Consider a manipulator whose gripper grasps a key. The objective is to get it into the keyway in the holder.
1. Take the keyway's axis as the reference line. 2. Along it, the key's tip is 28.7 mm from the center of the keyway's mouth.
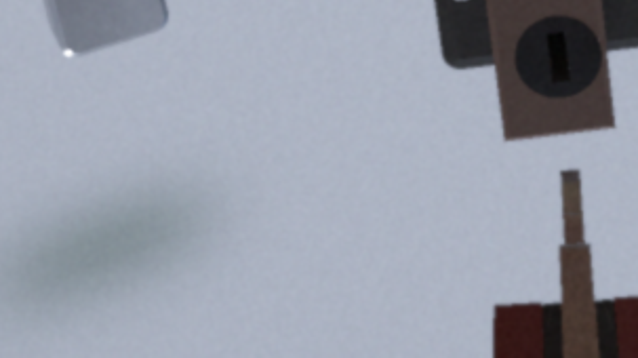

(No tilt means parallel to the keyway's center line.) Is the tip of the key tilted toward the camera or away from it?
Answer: toward

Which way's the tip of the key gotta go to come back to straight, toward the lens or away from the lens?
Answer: Away

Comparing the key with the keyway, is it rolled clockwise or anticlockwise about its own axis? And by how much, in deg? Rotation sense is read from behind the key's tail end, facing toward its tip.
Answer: clockwise, 3°

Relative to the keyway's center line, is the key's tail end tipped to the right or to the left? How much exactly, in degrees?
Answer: left, 2°

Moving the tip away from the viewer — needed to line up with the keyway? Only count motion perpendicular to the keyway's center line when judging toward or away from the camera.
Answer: no

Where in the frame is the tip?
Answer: (570, 176)

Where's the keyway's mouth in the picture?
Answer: (558, 57)

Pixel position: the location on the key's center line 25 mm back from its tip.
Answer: (580, 342)

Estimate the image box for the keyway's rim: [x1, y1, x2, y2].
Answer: [546, 31, 570, 83]

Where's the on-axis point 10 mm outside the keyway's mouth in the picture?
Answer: (561, 83)

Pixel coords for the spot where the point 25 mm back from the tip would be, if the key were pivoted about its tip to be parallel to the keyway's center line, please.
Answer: (582, 286)

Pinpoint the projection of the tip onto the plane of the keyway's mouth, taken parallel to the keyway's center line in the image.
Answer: (561, 87)
